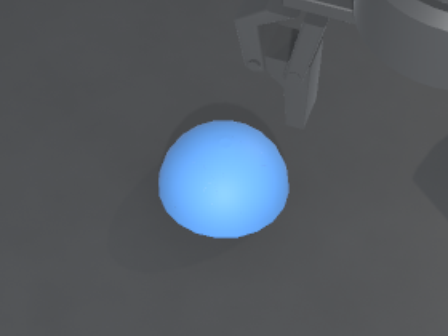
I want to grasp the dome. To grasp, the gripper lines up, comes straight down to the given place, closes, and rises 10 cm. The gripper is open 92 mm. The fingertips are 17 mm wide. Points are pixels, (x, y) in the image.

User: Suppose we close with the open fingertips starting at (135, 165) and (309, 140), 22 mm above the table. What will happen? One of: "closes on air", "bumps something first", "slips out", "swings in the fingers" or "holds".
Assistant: slips out
